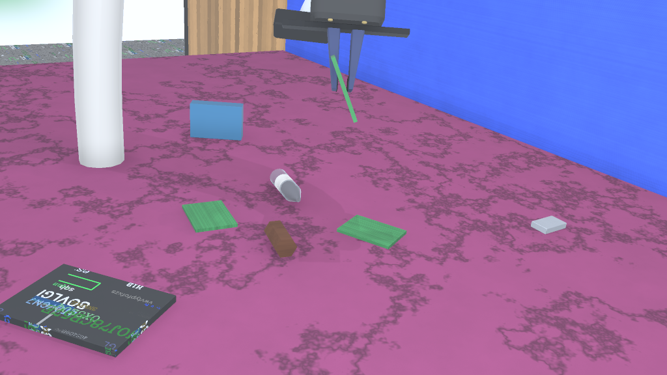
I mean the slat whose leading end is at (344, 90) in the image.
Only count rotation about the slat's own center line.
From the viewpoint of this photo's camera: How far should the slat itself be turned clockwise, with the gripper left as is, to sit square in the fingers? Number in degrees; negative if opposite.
23.8
